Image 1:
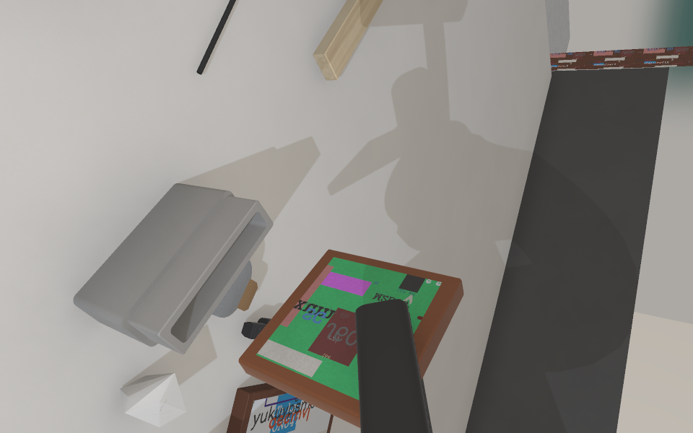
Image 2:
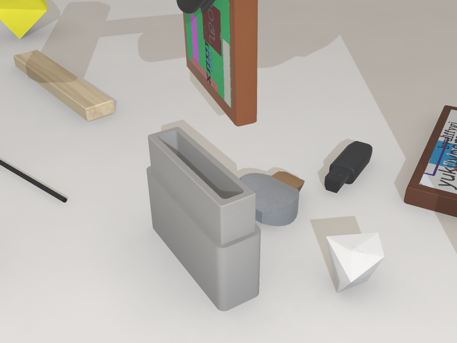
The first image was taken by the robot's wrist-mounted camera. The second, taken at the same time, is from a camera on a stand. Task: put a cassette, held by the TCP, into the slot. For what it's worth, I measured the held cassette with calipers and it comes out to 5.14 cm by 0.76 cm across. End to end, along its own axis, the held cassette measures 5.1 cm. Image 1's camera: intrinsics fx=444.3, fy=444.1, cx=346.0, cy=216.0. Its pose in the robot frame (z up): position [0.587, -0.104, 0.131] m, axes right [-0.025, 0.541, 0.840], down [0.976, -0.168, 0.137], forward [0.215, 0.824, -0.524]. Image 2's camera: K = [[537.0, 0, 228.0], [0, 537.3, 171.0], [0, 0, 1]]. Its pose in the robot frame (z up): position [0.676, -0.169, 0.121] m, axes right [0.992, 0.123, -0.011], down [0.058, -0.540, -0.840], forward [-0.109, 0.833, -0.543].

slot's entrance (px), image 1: (223, 272)
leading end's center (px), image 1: (290, 305)
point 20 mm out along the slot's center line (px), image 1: (265, 285)
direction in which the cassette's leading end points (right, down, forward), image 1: [-0.82, -0.14, 0.56]
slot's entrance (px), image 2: (197, 161)
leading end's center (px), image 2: (218, 92)
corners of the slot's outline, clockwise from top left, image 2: (156, 135), (175, 130), (245, 191), (223, 200)
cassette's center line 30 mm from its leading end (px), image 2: (215, 8)
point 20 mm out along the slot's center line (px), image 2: (194, 113)
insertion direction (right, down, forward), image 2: [0.01, 0.84, 0.54]
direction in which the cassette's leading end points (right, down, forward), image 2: [0.02, 0.82, 0.58]
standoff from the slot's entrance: 25.9 mm
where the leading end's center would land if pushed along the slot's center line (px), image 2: (219, 154)
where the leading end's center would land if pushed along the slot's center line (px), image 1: (236, 288)
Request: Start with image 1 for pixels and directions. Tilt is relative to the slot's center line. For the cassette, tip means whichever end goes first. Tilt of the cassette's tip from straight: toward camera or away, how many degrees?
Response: Away, 2°
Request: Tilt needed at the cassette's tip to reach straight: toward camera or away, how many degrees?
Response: Toward, 2°
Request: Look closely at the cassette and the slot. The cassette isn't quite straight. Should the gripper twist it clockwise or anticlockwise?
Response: anticlockwise
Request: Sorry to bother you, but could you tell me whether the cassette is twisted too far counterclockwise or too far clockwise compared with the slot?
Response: Clockwise
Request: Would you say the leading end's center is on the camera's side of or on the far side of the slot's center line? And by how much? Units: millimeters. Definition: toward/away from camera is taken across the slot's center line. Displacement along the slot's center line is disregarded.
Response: far side, 9.0 mm
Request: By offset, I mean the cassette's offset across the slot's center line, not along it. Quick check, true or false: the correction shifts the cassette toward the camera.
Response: True
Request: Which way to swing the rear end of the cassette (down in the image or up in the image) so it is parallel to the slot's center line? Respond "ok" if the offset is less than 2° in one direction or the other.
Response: ok
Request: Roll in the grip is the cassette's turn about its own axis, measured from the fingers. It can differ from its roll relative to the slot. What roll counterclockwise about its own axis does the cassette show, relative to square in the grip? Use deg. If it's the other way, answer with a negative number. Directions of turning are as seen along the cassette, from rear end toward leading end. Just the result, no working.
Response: 0
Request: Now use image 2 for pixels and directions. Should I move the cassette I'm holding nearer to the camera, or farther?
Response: I should move it nearer.
